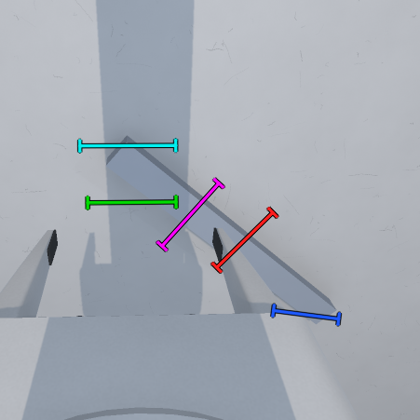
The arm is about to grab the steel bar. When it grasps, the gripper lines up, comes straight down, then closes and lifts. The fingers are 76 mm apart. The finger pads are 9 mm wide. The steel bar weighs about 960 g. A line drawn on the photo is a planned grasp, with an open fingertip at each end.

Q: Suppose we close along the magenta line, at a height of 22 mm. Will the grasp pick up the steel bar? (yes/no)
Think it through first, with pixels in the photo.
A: Open fingertips: (162, 246) and (218, 183)
Way in: clear.
Between the pads: nothing. They close 5 mm short of it.
Answer: no
